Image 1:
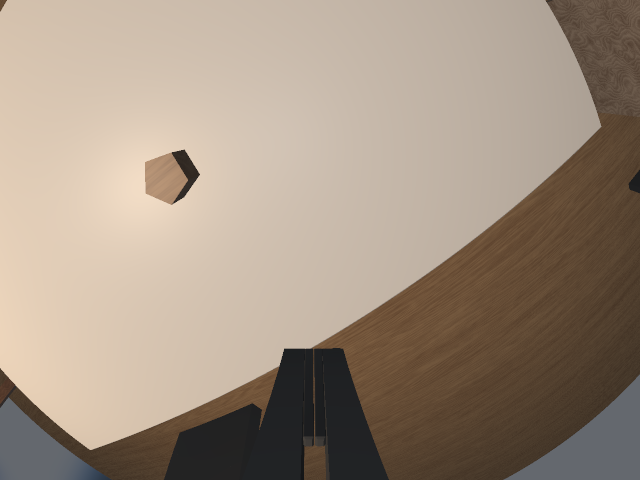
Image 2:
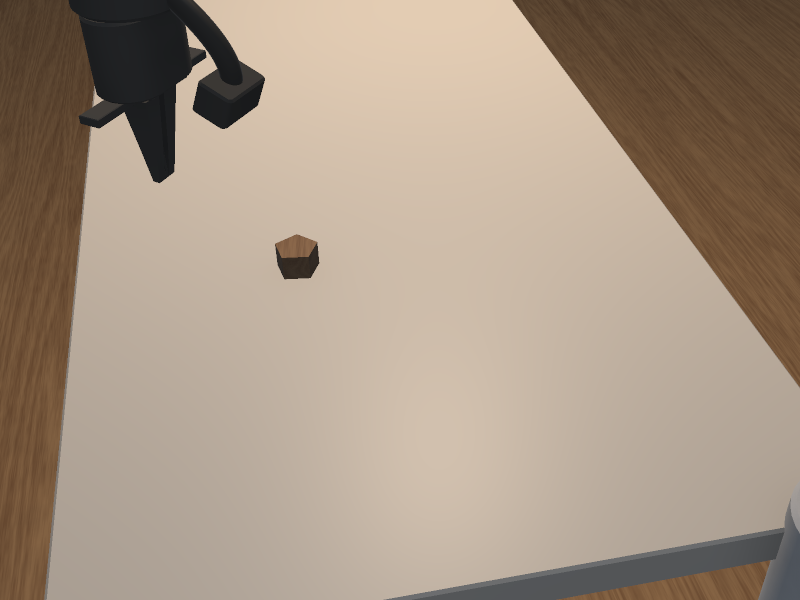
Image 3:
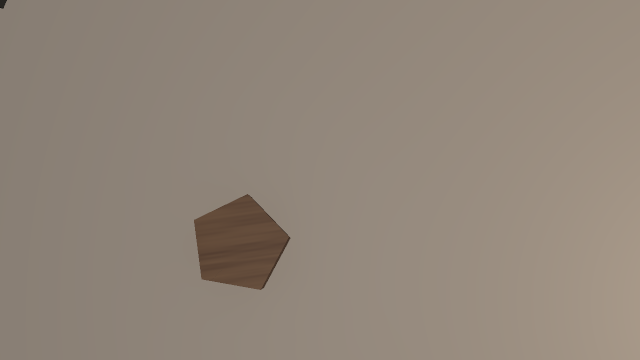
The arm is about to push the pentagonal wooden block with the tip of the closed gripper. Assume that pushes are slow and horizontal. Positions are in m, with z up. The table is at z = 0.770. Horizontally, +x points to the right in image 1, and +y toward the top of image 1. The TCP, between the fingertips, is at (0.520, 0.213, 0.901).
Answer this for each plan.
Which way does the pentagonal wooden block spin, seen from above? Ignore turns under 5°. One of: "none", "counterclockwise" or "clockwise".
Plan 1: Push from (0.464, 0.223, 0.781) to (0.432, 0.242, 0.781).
none
